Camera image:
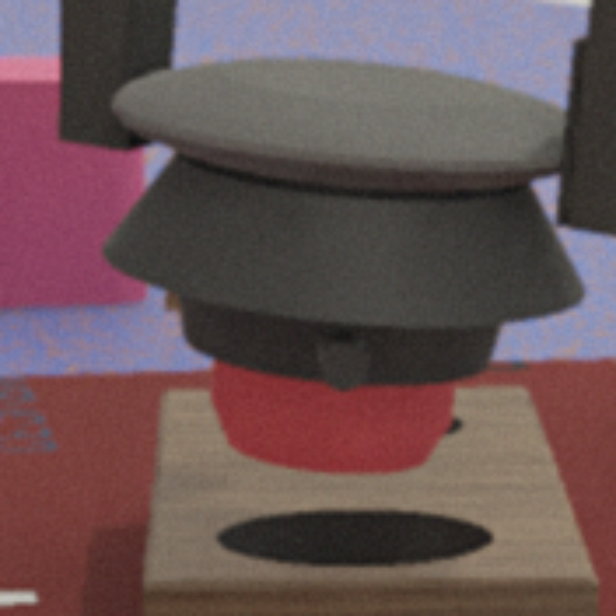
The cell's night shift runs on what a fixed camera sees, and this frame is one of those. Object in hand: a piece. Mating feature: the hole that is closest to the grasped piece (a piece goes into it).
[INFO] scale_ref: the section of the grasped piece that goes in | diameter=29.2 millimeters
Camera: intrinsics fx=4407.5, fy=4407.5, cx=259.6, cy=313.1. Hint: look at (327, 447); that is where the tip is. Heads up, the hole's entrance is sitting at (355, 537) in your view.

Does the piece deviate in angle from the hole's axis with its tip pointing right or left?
left
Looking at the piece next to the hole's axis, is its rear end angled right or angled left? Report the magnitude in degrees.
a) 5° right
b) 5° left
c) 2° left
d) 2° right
a
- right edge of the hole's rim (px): (493, 536)
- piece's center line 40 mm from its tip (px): (357, 120)
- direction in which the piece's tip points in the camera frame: [-0.08, 0.97, 0.22]
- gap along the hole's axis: 10.5 mm
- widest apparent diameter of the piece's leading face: 201 px
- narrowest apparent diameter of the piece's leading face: 50 px
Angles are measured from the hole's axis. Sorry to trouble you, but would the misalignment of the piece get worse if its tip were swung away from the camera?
Yes
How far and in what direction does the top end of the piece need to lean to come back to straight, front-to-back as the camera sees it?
3° away from the camera
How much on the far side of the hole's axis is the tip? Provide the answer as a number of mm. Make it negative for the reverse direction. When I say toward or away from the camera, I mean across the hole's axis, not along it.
2.0
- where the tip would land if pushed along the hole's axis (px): (328, 533)
